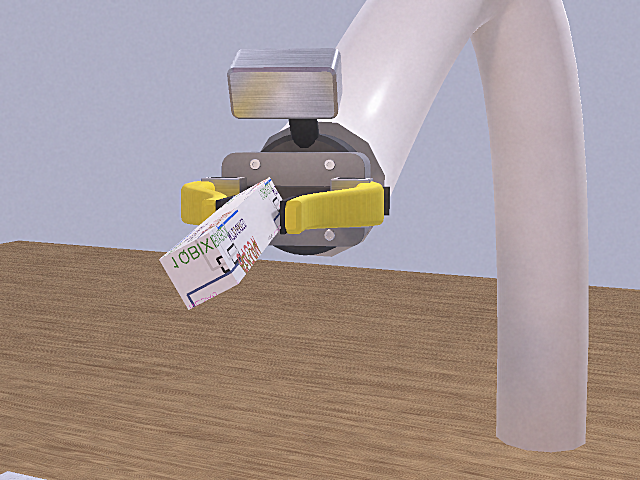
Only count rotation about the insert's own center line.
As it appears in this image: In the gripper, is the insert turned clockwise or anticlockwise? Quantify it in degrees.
anticlockwise, 28°

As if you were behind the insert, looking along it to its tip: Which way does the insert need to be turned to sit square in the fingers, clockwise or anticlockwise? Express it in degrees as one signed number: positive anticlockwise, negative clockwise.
28
